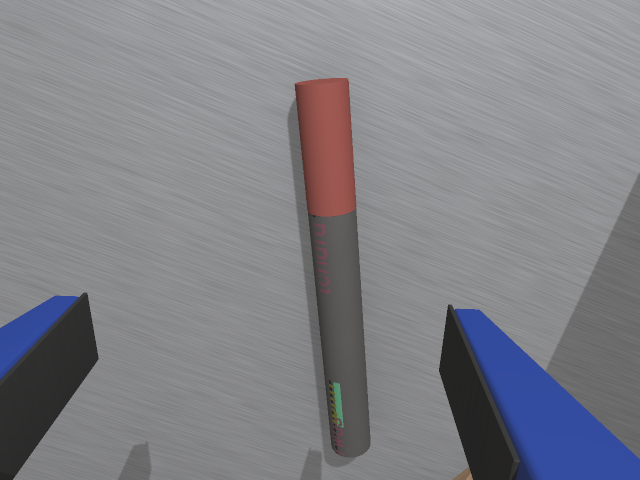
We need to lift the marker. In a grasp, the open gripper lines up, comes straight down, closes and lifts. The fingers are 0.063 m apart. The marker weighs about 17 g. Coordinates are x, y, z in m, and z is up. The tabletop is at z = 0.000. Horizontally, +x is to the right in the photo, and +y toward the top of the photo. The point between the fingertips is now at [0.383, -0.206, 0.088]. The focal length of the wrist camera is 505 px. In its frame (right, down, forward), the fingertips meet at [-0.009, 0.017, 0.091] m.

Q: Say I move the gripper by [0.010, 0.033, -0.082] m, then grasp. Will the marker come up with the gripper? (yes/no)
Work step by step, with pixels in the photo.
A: Open fingertips: [225, 90] and [432, 96]
Their height above the table: 0.006 m
Way in: clear.
The fingers overlap it by 0.010 m from their tips.
Width at the pads: 0.016 m
Once gripped, the pads press on it head-on.
Weight: about 17 g
Center of mass: [338, 287], 0.066 m horizontally from the middle of where it's gripped
The pads can hold that.
Answer: yes
